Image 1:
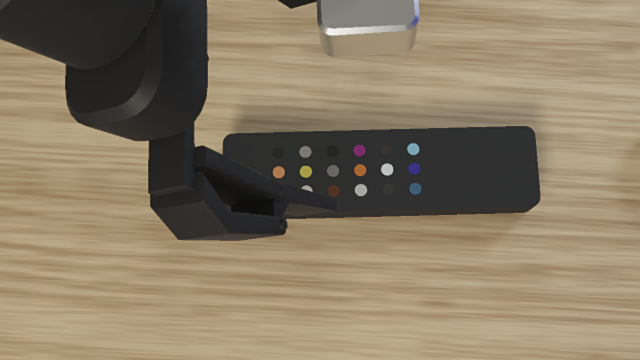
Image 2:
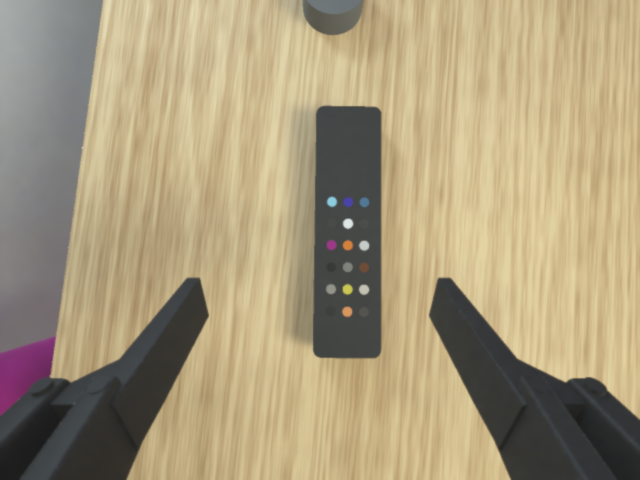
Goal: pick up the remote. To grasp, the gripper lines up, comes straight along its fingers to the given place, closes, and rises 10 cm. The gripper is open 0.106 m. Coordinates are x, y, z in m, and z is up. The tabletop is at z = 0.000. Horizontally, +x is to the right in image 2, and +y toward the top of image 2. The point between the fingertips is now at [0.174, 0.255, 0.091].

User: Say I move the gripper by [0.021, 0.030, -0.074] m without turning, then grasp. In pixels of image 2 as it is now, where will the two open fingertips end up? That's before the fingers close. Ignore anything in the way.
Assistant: [275, 240] and [418, 240]

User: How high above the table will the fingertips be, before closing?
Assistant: 0.017 m

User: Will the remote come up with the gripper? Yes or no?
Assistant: Yes

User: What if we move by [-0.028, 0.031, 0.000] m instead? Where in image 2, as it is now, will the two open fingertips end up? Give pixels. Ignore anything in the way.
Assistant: [146, 231] and [371, 232]

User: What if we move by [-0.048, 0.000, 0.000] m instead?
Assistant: [102, 297] and [330, 297]
